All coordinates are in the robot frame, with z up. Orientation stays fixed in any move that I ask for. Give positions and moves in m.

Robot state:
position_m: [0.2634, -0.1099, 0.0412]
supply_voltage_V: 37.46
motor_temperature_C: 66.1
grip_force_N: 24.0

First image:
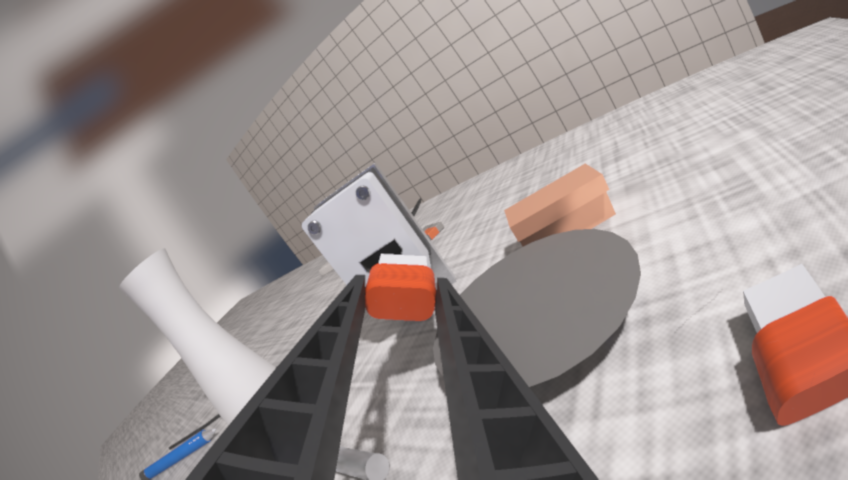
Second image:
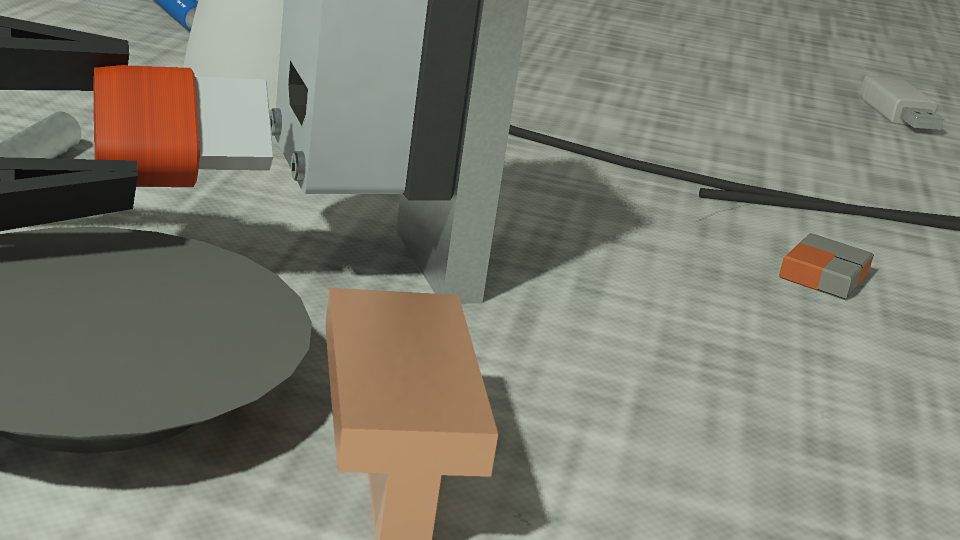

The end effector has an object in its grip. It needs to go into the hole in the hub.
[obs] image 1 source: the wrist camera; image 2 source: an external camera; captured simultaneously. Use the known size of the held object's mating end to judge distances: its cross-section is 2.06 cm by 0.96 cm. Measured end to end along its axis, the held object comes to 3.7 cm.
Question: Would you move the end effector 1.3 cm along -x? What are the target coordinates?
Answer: [0.2504, -0.1099, 0.0412]
